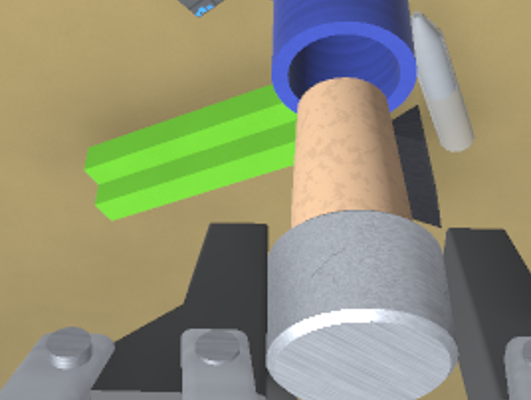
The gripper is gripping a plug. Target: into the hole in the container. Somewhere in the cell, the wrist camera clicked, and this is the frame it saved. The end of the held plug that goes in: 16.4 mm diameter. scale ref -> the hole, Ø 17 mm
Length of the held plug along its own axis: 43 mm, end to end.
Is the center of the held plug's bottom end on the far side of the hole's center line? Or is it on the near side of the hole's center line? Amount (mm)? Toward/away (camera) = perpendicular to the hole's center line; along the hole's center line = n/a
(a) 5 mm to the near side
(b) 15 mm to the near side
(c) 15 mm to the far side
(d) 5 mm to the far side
d

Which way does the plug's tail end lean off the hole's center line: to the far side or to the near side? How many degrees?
near side, 1°

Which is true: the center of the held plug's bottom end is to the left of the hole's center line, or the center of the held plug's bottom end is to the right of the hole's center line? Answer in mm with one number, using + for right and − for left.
0
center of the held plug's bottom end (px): (342, 110)
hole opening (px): (343, 76)
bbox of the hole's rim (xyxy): [288, 34, 400, 114]
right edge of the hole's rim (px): (400, 73)
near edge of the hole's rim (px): (342, 34)
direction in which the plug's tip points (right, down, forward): [0.01, -0.71, 0.71]
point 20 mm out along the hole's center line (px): (348, 179)
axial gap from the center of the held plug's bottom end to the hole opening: 3 mm
